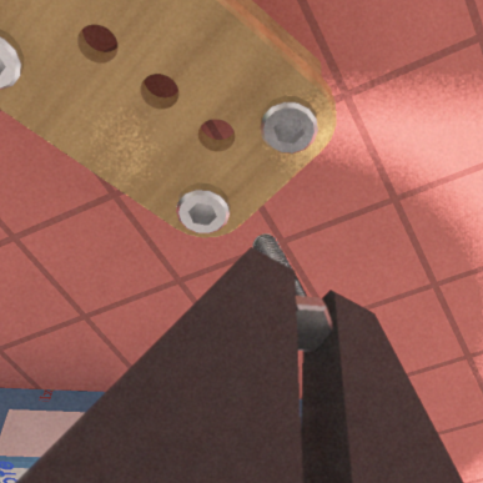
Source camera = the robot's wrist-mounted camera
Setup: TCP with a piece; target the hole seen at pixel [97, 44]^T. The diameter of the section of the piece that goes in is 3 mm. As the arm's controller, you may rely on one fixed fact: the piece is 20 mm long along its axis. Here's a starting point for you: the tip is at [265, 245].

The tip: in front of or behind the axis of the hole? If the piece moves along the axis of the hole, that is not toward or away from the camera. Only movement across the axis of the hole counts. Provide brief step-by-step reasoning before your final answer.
Tip at [265, 245], hole at [97, 44]
Gap along the axis ≈ 10.0 mm
Pushed straight in, it lands at [267, 194]
Its miss has a component of 108.1 px away from the viewer
Scale that way ≈ 7.82 px/mm
Offset = 108.1 / 7.82 = 13.8 mm
Final answer: Behind
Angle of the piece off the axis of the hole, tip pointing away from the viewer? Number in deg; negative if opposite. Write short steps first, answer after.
Tip at [265, 245]
10 mm back along its center line: [284, 283]
If it were straight, that would be at [262, 305]
The difference has a component of 22.3 px toward the viewer
At about 7.49 px/mm, that's 22.3 / 7.49 = 3.0 mm
Its rear end leans asin(3.0 / 10) = 17° that way, so its tip points away from the viewer
Final answer: 17
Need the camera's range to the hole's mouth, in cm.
9.0 cm
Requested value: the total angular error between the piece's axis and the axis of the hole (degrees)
20 deg
